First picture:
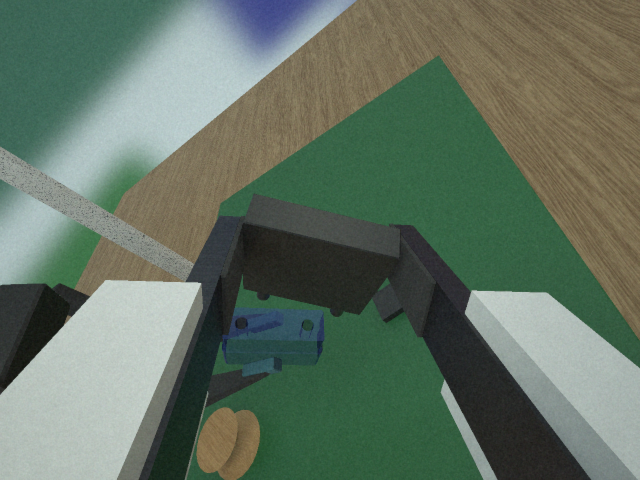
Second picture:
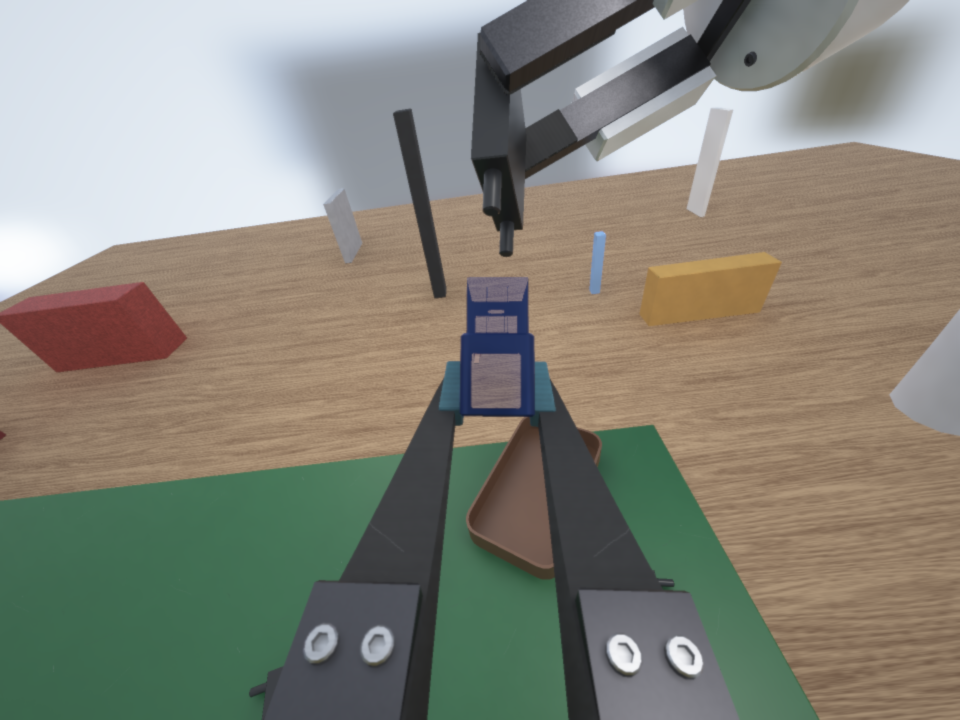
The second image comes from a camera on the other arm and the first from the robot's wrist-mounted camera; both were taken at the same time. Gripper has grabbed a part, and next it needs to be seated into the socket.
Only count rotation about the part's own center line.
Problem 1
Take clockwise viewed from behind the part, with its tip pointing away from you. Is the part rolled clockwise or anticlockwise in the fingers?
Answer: clockwise

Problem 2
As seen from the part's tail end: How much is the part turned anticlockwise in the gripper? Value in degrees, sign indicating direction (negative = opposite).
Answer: -11

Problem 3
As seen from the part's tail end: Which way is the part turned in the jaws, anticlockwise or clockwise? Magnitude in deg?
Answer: clockwise, 11°
